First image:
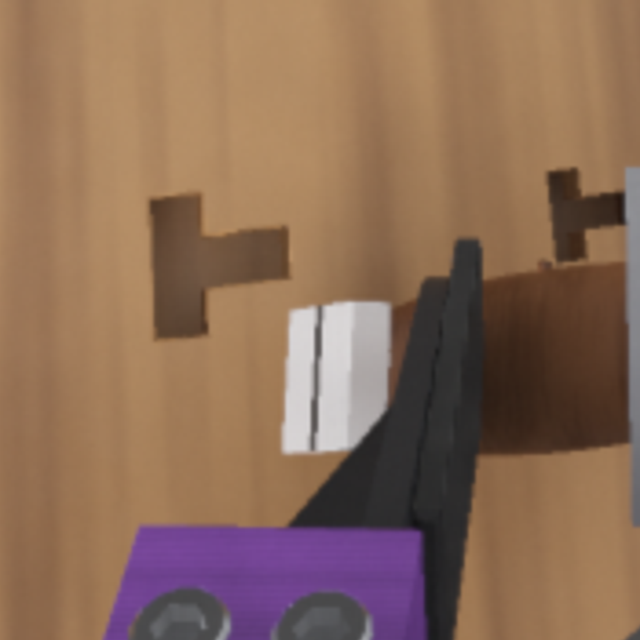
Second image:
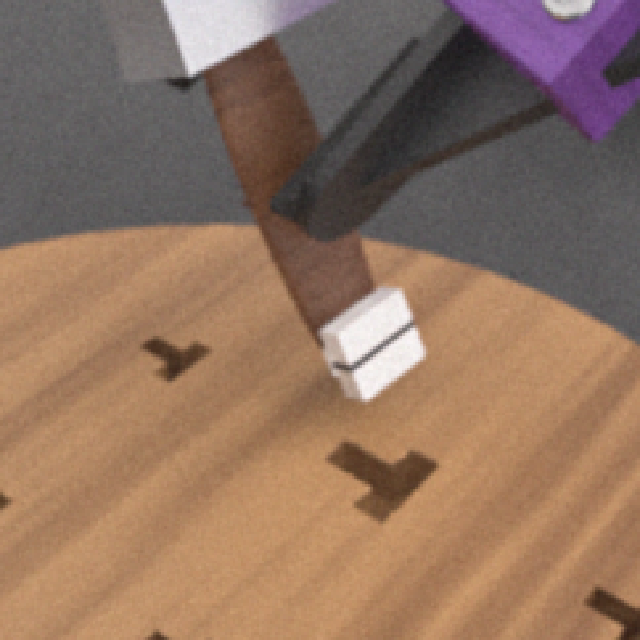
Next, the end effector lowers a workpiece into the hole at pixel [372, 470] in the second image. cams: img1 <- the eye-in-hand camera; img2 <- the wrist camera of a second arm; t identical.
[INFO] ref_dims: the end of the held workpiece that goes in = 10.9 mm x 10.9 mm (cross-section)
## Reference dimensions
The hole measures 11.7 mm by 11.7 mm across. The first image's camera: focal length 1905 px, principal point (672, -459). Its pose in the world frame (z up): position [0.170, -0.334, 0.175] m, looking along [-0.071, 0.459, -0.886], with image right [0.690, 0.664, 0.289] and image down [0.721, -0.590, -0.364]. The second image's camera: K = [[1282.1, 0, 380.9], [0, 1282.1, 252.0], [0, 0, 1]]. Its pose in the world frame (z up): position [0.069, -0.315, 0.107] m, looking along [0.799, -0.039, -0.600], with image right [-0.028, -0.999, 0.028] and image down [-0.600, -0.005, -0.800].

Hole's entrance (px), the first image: (221, 260)
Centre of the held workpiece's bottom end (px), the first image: (338, 381)
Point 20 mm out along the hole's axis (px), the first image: (242, 252)
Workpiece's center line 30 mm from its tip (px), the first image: (562, 357)
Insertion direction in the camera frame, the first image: [-0.29, 0.36, 0.89]
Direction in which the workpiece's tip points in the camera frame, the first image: [-0.68, 0.35, 0.65]
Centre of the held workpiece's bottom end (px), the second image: (368, 373)
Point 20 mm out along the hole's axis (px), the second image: (377, 344)
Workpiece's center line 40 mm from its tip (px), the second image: (251, 85)
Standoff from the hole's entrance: 2.5 mm
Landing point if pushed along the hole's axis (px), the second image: (368, 388)
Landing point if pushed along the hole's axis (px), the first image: (334, 380)

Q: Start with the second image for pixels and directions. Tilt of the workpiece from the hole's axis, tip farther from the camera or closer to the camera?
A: Closer

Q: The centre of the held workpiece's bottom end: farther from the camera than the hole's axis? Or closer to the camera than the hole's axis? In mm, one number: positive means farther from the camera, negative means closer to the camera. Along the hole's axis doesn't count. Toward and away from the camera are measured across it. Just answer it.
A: 14.3

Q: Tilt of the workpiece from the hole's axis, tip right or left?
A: Right

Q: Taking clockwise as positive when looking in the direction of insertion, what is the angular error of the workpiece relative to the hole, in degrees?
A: 8°

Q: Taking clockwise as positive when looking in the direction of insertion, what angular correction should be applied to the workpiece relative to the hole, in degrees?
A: -8°
